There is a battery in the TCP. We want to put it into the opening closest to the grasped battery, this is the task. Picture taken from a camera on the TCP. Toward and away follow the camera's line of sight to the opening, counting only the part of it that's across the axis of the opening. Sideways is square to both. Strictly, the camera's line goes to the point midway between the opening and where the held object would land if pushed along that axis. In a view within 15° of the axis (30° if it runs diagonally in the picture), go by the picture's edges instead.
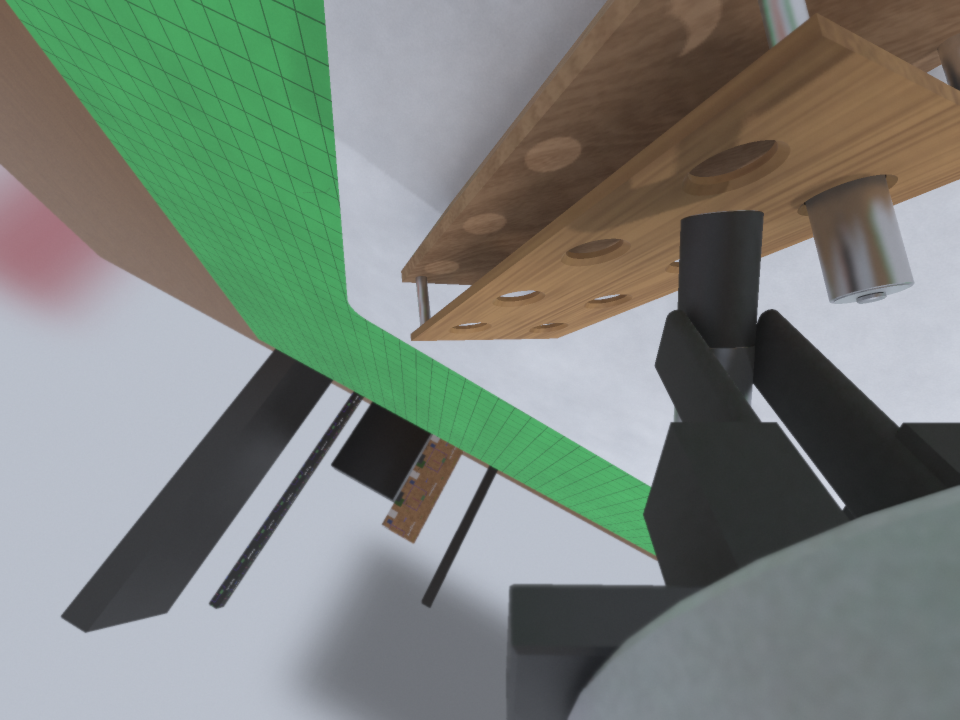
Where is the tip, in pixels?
(720, 215)

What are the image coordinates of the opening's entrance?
(733, 170)

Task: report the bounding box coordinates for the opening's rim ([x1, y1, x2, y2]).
[690, 145, 779, 191]

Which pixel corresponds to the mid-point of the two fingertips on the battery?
(712, 339)

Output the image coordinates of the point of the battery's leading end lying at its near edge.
(716, 211)

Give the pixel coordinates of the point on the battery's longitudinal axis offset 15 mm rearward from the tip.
(716, 293)

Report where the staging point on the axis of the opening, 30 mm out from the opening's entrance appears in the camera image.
(767, 327)

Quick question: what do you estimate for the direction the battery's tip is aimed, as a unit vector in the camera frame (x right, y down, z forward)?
[-0.04, -0.98, -0.17]

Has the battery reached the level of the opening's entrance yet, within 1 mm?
No

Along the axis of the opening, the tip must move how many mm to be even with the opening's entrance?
6.3 mm

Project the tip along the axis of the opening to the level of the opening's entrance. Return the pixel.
(714, 185)

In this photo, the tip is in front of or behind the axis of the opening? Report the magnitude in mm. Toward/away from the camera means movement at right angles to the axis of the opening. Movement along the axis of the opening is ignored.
Behind, 3.6 mm

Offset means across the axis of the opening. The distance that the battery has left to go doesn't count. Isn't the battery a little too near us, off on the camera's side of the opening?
No

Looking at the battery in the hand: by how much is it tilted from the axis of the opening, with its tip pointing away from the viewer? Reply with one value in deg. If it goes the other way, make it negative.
-13.8

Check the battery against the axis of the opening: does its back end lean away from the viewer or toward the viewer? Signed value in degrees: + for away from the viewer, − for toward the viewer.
13.8

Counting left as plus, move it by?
-3.5 mm

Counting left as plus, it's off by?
3.5 mm

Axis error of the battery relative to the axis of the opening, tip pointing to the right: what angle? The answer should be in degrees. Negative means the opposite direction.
13.6

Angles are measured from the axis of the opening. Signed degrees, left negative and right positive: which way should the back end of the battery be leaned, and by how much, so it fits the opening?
+13.6°
